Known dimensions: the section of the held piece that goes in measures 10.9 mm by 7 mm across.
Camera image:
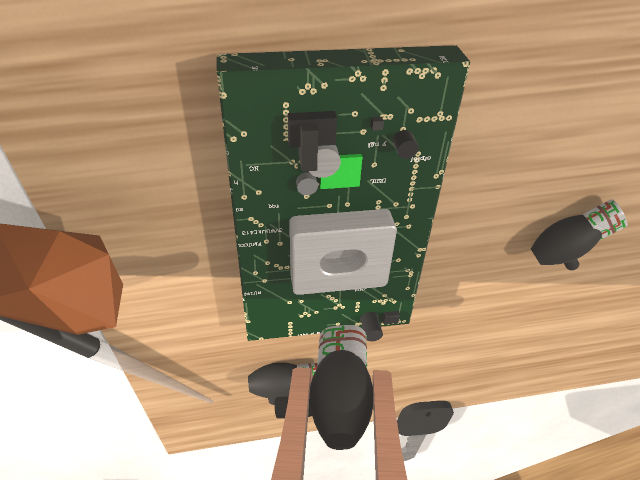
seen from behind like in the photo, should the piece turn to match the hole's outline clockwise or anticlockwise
clockwise

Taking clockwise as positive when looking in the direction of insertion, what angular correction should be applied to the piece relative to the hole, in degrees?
10.9°

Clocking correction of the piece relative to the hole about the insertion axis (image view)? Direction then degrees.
CW 10.9 deg

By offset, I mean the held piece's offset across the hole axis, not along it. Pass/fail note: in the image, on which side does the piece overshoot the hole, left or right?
Left

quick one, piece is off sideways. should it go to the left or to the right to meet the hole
to the right

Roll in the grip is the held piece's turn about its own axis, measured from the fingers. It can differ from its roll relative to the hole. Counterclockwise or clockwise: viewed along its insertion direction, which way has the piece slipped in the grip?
It has slipped counterclockwise in the grip.

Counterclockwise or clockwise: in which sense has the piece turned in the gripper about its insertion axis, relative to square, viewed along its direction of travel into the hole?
Counterclockwise

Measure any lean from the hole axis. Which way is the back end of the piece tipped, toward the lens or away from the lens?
Toward the lens

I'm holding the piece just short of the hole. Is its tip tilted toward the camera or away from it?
Away from the camera.

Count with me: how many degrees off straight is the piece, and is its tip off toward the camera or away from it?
9.9 degrees, away from the camera.

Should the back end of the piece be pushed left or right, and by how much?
Right, 9.8°

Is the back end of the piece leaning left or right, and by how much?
Left, 9.8°

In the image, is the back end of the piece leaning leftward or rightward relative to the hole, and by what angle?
Leftward, 9.8°

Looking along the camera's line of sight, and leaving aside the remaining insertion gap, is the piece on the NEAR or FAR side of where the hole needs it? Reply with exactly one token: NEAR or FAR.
NEAR

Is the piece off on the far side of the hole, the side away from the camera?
No

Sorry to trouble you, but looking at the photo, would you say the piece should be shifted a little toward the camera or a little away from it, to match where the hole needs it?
away
